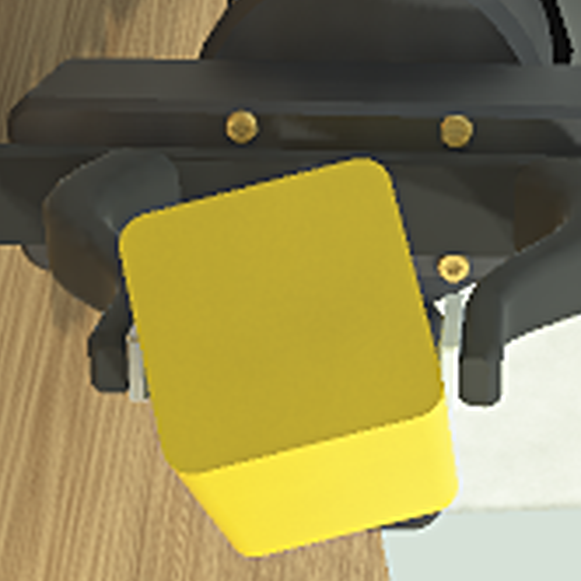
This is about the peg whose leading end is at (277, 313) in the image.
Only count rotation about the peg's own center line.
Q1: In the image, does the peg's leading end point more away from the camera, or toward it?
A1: toward
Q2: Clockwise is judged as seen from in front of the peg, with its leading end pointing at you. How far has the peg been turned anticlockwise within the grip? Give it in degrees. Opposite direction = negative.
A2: 17
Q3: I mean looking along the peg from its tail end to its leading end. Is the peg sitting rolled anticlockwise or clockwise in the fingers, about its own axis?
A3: clockwise
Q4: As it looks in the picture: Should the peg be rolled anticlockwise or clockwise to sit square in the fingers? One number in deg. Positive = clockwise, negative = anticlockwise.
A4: 17
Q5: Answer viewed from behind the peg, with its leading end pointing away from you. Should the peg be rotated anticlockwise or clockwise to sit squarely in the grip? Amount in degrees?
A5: 17° anticlockwise
